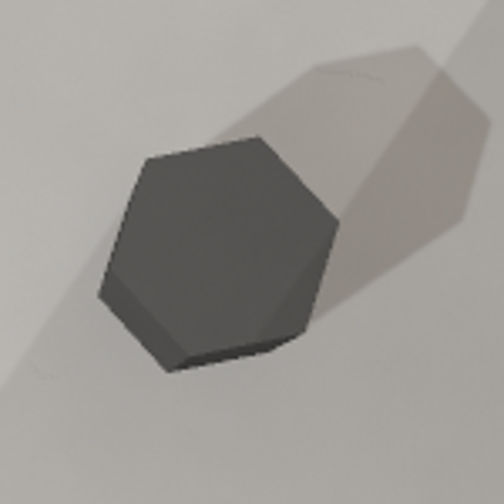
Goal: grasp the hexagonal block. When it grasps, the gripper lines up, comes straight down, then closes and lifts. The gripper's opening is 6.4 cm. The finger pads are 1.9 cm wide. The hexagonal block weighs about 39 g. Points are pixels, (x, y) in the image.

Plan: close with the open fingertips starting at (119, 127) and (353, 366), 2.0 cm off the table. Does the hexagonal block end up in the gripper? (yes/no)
yes
